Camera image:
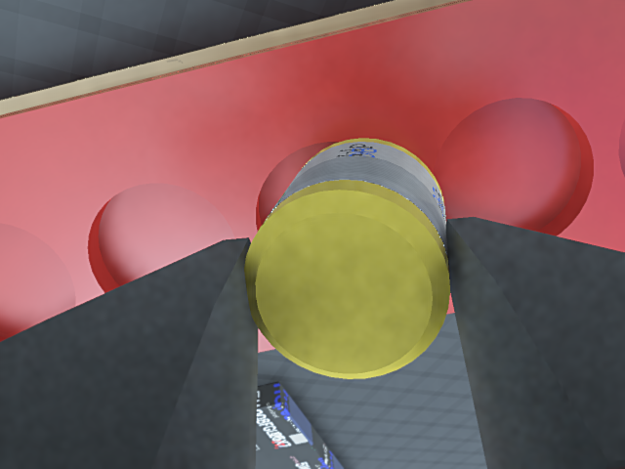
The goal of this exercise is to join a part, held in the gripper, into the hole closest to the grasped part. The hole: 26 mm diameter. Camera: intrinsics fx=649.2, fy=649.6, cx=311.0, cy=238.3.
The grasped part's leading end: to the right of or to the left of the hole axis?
Right
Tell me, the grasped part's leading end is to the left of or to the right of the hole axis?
Right
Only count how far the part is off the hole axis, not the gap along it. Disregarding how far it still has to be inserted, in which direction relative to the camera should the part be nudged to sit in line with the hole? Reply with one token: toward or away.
away
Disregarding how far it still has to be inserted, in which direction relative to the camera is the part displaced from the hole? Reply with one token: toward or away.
toward
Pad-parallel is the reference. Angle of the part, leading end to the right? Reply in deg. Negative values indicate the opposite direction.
8
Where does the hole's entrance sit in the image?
(333, 218)
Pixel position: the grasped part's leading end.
(366, 211)
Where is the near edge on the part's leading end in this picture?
(360, 148)
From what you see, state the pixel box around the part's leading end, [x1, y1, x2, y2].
[303, 148, 431, 270]
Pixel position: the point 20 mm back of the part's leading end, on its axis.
(352, 261)
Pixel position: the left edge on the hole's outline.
(256, 226)
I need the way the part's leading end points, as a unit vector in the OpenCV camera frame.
[0.17, -0.36, 0.92]
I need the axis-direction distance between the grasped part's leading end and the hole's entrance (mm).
5.2
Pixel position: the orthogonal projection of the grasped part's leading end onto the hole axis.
(333, 228)
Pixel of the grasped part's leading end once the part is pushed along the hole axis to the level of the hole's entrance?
(364, 202)
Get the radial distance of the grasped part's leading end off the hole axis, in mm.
5.9
